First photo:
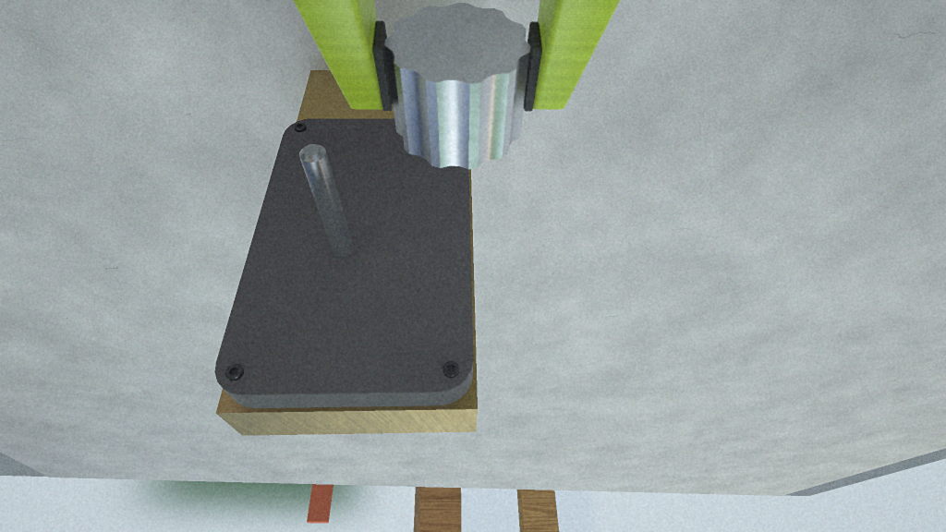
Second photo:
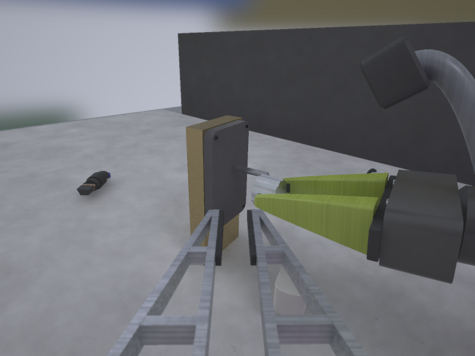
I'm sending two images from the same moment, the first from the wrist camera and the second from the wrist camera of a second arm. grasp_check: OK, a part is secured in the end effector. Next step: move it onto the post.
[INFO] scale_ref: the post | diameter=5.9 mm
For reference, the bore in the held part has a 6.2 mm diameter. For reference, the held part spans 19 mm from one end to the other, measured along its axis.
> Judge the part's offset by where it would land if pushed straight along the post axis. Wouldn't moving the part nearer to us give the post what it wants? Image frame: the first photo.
No
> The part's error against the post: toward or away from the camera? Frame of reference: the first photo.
Toward
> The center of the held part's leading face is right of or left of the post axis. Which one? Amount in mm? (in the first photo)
32.1 mm right
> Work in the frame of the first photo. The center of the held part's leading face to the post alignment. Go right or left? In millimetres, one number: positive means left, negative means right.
+32.1
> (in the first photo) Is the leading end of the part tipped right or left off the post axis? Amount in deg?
0.0 degrees
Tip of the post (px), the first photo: (311, 149)
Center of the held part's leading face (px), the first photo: (458, 126)
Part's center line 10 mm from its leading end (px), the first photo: (458, 84)
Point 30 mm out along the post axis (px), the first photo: (269, 17)
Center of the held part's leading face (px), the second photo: (258, 189)
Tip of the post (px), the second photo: (268, 175)
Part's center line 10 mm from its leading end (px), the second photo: (269, 192)
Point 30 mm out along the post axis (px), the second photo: (299, 183)
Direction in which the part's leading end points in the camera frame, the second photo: [-0.84, -0.22, 0.49]
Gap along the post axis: 7.3 mm
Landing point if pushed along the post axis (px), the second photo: (250, 187)
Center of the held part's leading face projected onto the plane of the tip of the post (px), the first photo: (458, 152)
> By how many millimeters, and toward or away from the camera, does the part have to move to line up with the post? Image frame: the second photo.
29.8 mm away from the camera.
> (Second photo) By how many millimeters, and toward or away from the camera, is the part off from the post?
29.8 mm toward the camera.
